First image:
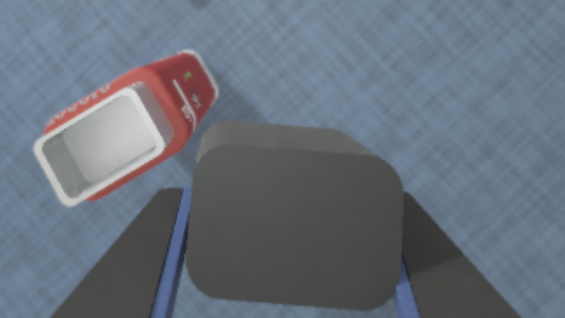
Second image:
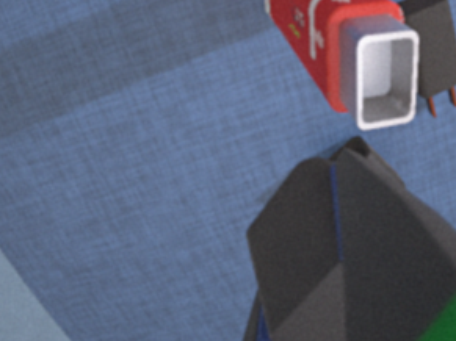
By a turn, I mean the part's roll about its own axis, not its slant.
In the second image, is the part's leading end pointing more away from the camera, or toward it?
Away
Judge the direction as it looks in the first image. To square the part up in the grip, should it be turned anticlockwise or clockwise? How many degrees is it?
Anticlockwise, 4.8°
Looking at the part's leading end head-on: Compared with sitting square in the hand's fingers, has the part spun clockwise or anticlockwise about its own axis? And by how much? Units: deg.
Anticlockwise, 4.8°
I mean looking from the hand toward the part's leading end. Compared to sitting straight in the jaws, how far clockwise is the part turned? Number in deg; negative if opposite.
4.8
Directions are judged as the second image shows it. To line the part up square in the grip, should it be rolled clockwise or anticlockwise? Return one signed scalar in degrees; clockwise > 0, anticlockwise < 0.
-4.8
